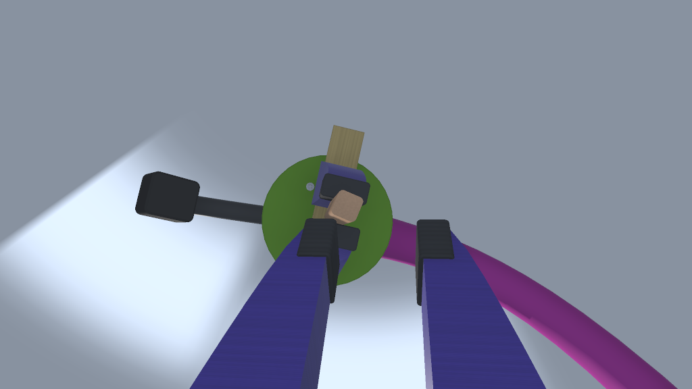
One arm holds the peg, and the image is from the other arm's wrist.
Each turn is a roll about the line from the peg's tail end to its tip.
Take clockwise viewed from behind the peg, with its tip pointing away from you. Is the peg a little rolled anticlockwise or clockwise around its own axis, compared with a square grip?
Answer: Anticlockwise
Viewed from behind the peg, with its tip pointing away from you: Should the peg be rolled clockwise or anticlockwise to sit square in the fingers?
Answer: Clockwise
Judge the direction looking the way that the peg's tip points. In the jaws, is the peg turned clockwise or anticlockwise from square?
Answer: Anticlockwise
